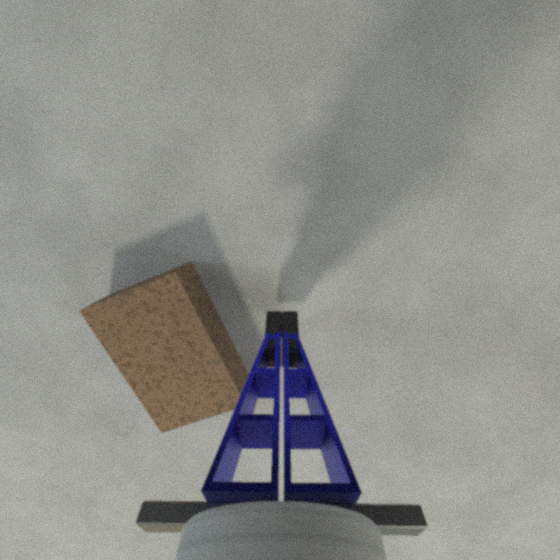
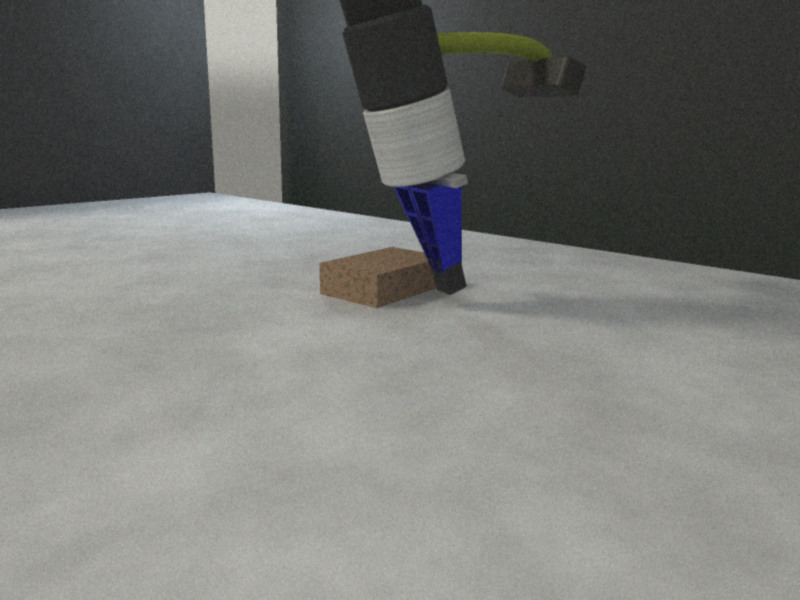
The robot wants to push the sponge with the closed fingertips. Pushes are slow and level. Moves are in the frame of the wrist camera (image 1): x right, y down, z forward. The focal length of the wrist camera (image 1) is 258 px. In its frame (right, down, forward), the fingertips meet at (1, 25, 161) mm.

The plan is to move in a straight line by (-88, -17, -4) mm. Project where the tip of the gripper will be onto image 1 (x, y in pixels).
(137, 294)

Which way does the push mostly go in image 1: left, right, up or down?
left

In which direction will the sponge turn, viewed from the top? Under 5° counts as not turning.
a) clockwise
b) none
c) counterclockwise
c

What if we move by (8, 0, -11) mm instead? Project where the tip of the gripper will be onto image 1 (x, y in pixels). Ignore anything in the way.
(296, 323)

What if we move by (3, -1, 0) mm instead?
(287, 319)
